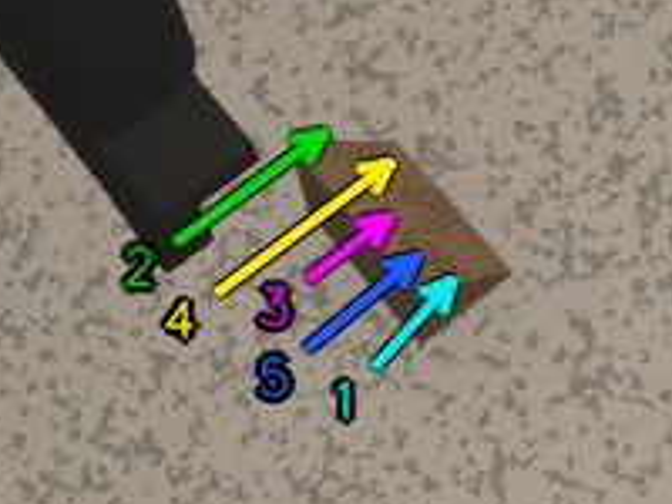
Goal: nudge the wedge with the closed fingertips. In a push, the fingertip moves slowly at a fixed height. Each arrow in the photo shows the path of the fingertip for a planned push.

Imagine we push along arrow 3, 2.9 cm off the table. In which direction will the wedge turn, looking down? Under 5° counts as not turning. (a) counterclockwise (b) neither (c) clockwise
b
